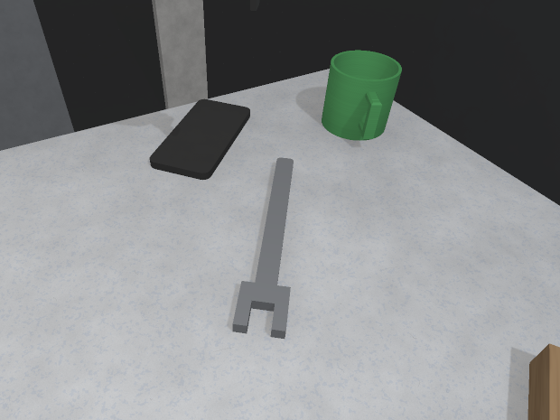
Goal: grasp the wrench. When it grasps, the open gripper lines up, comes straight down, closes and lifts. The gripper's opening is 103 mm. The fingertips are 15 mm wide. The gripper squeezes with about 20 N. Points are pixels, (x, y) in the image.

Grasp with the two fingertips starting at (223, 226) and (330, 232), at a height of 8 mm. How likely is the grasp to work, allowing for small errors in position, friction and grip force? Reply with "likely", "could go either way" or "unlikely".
could go either way
